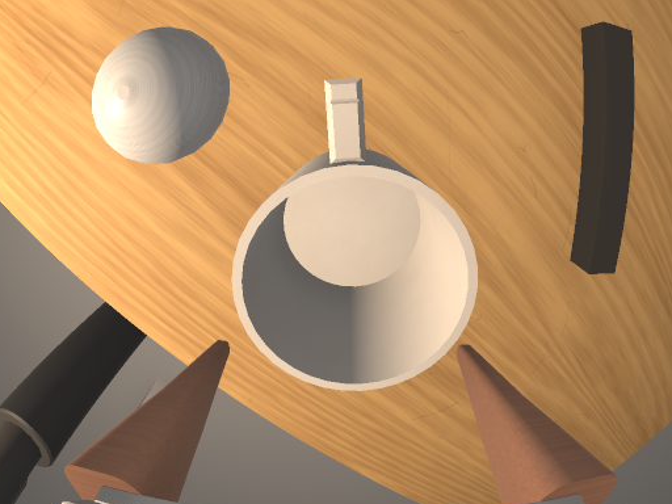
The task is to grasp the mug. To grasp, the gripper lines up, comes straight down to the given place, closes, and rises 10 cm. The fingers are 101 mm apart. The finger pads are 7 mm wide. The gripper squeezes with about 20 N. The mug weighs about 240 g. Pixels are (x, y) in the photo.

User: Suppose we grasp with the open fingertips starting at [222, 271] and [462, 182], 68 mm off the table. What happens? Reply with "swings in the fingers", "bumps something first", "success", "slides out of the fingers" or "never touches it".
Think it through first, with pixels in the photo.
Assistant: Way in: clear.
The fingers overlap it by 26 mm from their tips.
Width at the pads: 78 mm
Once gripped, the pads press on it about 20° from head-on.
Weight: about 240 g
Center of mass: [352, 230], 11 mm horizontally from the middle of where it's gripped
The pads can hold that.
Answer: success
